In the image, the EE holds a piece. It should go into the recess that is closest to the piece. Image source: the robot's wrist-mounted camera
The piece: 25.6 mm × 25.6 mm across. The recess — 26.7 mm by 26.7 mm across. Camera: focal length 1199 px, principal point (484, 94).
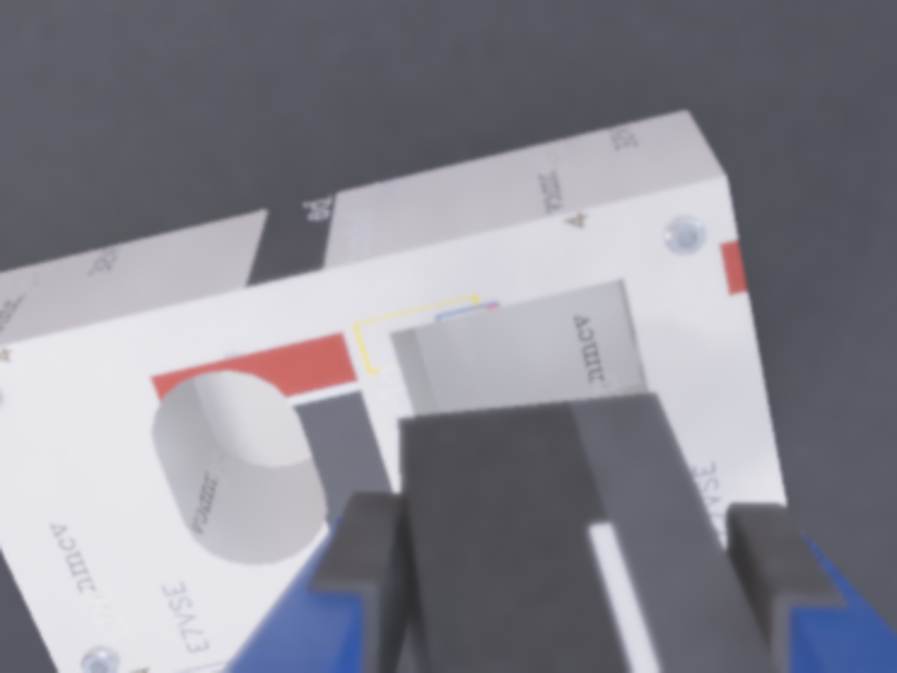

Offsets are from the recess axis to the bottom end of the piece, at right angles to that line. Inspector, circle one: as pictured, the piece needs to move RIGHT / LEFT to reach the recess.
Right

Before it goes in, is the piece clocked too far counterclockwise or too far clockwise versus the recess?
clockwise

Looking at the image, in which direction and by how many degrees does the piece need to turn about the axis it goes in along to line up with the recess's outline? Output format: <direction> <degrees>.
counterclockwise 13.4

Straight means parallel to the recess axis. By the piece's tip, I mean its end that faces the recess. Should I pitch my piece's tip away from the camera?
Yes.

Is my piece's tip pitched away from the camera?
No.

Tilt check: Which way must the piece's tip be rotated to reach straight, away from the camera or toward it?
The tip must be rotated 7.3° away from the camera.

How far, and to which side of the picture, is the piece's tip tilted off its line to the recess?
5.7° to the left

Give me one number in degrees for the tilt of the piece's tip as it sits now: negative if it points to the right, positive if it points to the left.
+5.7°

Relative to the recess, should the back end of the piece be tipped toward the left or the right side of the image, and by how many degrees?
Toward the left side, 5.7 degrees
